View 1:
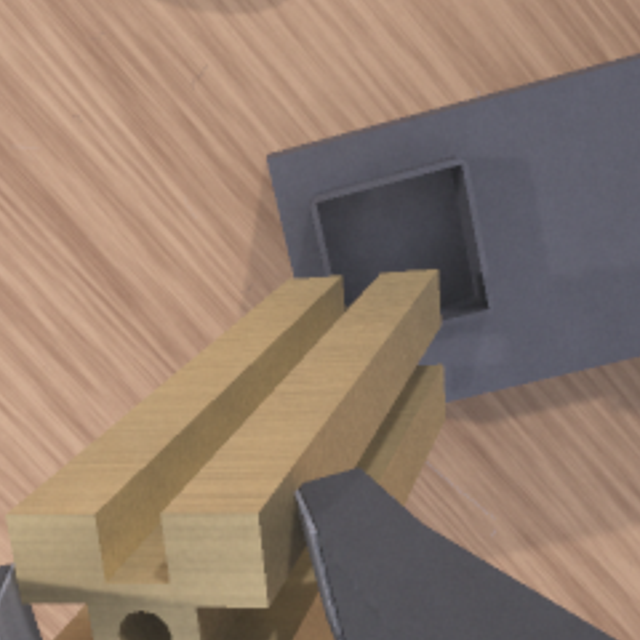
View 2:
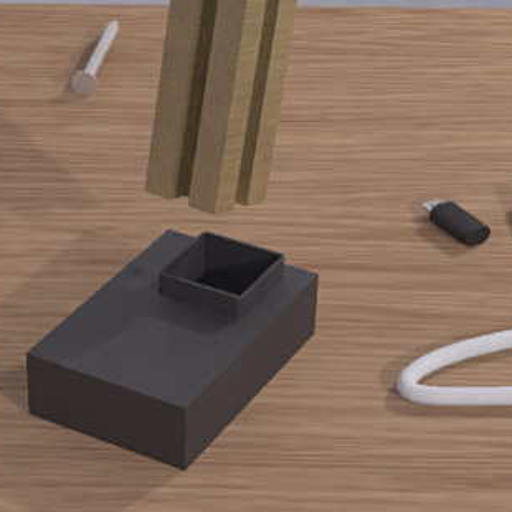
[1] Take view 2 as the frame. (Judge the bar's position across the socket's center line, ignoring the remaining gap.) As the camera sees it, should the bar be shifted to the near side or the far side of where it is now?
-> the near side
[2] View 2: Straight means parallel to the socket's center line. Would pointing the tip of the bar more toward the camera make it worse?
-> Yes
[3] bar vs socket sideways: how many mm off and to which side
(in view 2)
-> 7 mm, left
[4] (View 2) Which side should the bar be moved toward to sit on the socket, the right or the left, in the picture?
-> right
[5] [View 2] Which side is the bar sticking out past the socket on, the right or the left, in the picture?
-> left
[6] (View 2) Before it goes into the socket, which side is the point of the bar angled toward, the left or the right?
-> It's angled toward the left.
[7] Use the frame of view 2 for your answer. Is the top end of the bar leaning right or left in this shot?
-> Right.
